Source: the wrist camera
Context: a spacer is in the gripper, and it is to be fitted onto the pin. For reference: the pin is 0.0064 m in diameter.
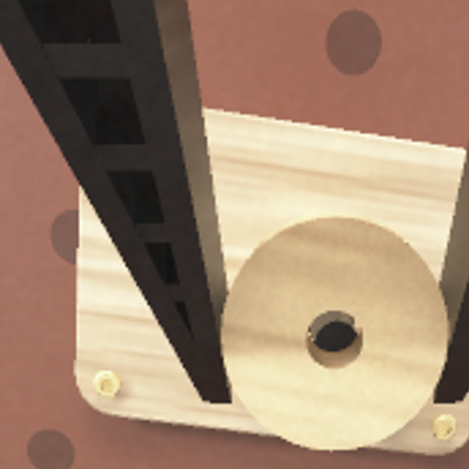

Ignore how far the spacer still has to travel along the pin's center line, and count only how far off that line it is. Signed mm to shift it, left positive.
-1 mm

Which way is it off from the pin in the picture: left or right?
Left

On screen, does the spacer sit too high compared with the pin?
Yes

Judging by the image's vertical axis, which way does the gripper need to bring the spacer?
Down
